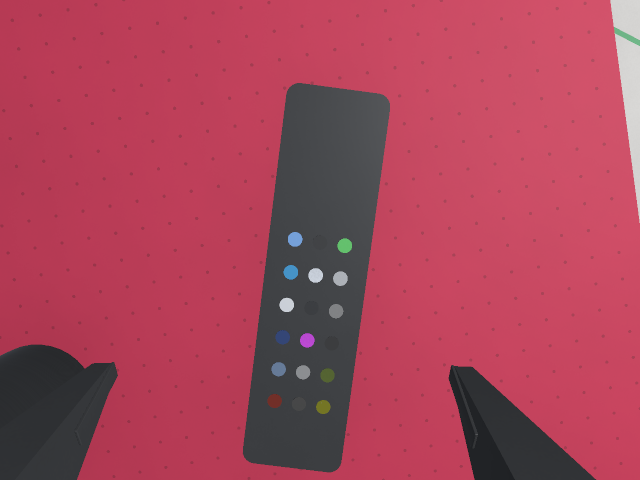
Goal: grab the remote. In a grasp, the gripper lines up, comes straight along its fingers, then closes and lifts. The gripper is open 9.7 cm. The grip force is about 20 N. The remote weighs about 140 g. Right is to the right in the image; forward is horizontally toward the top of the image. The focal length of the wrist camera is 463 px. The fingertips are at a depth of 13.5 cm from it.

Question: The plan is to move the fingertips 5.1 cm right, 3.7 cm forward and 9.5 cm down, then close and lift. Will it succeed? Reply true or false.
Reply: false

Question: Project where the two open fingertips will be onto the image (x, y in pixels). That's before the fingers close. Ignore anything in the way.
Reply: [301, 227] and [498, 230]

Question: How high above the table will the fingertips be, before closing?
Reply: 1.3 cm

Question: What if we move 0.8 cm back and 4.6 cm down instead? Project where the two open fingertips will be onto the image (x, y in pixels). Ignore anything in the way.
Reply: [168, 348] and [415, 350]
